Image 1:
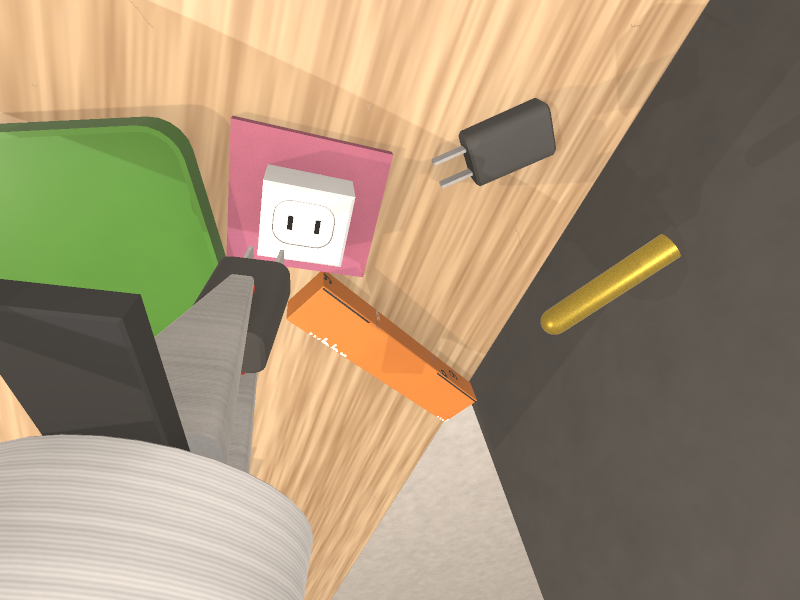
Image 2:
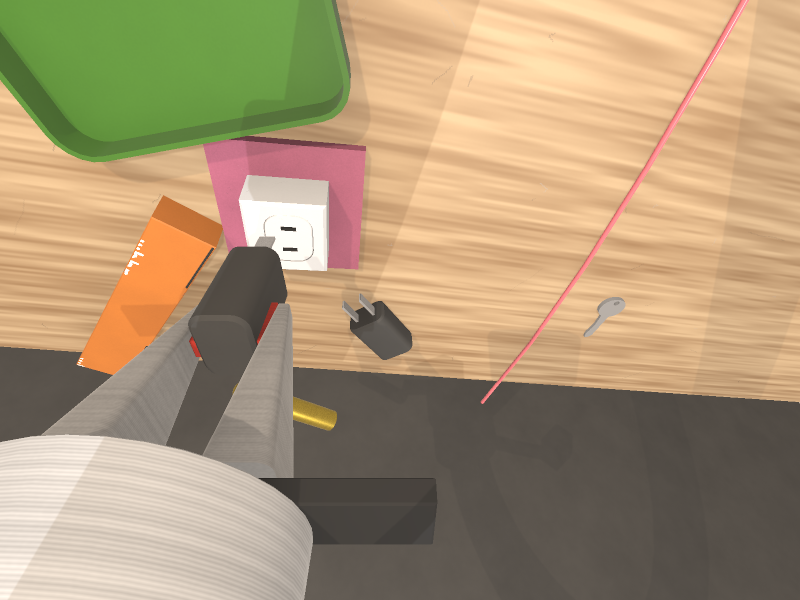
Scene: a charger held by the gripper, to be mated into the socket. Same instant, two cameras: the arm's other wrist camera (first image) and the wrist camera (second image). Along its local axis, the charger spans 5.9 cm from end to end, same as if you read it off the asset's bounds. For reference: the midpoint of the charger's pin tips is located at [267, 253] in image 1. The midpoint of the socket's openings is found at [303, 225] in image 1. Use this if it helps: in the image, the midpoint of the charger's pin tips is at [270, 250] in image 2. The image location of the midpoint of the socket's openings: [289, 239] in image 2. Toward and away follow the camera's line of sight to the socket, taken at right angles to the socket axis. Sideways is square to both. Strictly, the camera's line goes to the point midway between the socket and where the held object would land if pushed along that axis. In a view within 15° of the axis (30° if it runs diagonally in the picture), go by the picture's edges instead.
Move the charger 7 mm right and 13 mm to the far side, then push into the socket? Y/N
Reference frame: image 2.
No. Tilt the charger's tail end 6 deg right and 7 deg to the far side, pivoting on its tip. Twist it 7 deg clockwise, as seen from its tail end. Then make that move, and push it straight in.
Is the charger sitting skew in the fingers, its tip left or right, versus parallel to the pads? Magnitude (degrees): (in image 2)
0 deg
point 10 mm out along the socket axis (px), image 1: [303, 234]
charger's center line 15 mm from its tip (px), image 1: [257, 274]
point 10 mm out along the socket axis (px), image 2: [286, 252]
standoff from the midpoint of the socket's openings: 25 mm
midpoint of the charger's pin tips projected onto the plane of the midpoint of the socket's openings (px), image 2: [278, 215]
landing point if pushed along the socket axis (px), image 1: [272, 227]
